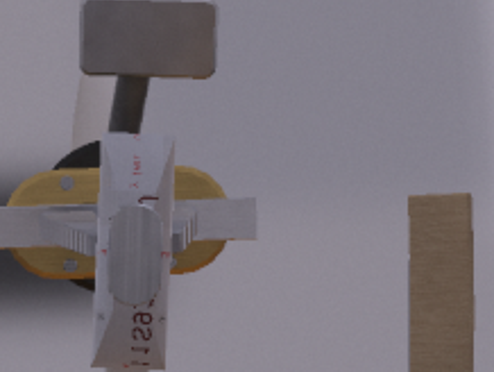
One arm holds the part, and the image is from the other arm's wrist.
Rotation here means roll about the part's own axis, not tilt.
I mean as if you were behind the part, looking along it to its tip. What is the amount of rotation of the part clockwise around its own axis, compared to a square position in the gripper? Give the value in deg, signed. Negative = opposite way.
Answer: -5

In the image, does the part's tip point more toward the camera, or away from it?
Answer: toward

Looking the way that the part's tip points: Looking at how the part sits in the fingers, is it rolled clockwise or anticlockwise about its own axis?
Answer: anticlockwise

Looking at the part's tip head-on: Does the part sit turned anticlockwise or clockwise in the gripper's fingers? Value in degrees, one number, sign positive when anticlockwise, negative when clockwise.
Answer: -5
